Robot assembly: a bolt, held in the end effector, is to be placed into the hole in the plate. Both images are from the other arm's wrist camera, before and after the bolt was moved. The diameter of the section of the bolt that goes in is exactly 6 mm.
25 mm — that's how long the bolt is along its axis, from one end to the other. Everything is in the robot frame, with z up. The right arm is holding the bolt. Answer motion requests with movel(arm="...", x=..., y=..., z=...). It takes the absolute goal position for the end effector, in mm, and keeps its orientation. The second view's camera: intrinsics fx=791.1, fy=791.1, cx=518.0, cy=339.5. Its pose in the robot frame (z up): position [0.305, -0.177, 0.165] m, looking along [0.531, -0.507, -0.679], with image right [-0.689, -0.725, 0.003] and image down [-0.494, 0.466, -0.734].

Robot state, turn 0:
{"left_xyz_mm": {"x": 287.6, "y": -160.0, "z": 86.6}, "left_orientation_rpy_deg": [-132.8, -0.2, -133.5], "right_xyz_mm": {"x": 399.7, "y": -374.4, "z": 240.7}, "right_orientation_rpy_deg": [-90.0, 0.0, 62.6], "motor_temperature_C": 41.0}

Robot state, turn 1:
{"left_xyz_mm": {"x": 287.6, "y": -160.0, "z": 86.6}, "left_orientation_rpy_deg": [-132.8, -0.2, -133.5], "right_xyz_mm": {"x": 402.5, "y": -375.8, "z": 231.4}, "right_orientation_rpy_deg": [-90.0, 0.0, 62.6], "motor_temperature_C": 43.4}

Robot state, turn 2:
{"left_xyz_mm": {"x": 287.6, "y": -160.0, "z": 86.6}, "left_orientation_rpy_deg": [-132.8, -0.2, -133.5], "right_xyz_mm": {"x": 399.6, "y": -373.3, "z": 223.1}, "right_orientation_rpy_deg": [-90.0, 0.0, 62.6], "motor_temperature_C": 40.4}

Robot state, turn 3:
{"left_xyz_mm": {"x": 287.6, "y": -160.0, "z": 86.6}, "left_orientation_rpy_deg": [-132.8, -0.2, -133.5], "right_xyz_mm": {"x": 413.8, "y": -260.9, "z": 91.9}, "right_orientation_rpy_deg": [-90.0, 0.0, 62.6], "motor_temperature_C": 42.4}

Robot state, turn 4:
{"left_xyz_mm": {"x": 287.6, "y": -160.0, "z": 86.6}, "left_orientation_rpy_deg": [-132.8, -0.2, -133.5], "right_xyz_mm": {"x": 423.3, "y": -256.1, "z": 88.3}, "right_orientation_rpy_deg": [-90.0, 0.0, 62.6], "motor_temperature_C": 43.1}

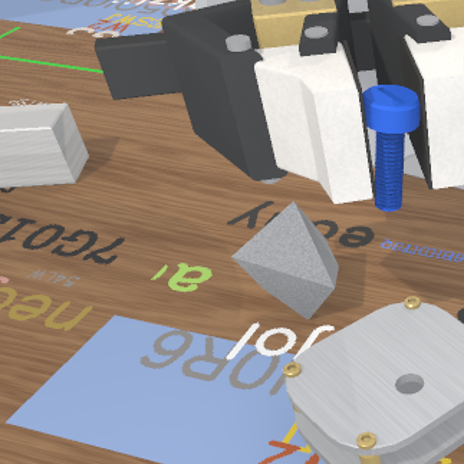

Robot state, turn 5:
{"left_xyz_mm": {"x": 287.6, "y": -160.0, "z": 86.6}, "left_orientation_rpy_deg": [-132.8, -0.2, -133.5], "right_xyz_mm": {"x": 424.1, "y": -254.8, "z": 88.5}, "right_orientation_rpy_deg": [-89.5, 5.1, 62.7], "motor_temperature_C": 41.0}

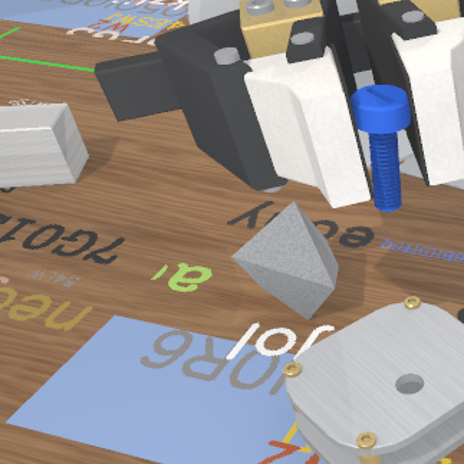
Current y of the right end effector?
-254.8
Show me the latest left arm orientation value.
[-132.8, -0.2, -133.5]
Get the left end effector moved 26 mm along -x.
movel(arm="left", x=261.6, y=-160.0, z=86.6)
